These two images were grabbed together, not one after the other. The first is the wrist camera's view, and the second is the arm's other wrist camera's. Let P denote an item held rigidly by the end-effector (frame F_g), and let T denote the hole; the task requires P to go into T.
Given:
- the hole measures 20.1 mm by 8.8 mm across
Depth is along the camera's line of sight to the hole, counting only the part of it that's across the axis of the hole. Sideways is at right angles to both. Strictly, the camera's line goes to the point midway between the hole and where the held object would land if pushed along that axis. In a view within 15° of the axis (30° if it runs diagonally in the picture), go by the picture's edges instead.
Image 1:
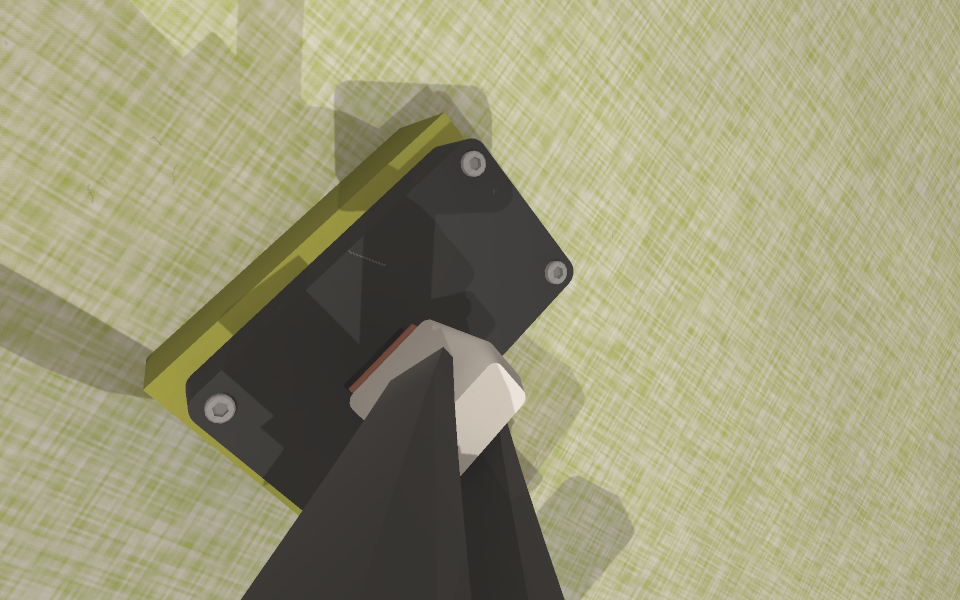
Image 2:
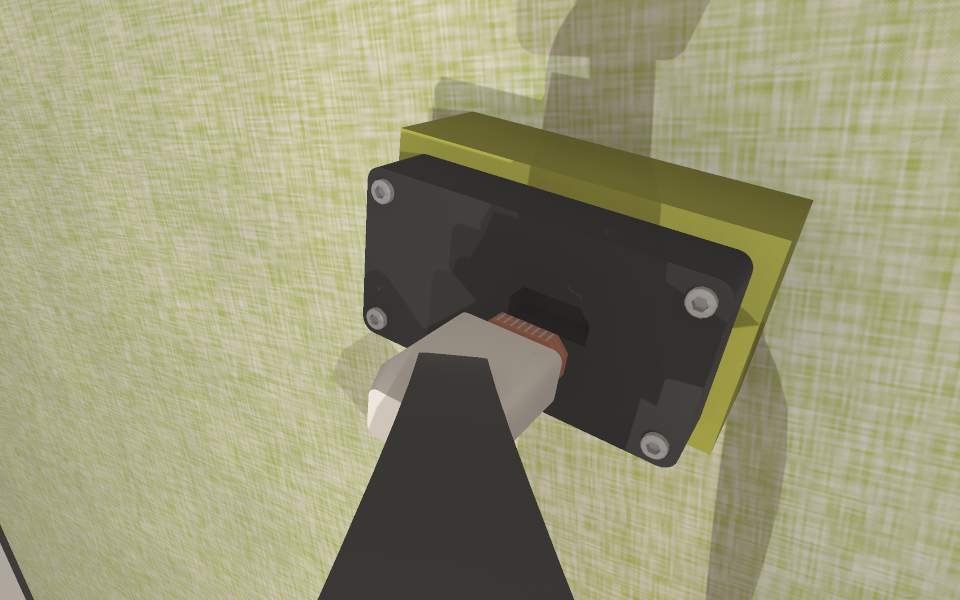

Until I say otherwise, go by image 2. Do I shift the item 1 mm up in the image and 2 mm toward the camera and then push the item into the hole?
Yes. It's already straight, so go ahead.
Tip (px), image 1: (392, 368)
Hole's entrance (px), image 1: (386, 366)
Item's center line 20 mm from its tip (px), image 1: (427, 390)
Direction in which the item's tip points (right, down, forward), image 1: [-0.46, -0.12, 0.88]
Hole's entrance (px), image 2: (548, 314)
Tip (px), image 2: (527, 339)
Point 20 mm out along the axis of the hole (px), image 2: (504, 350)
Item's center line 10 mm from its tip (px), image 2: (503, 358)
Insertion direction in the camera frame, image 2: [0.53, -0.35, 0.77]
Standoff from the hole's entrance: 9 mm
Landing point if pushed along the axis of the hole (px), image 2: (546, 323)
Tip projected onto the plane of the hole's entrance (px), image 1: (379, 359)
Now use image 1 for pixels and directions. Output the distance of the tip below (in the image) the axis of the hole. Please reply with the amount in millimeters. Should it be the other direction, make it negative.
-2
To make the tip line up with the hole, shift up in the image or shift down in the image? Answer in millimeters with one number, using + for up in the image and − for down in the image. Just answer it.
-2
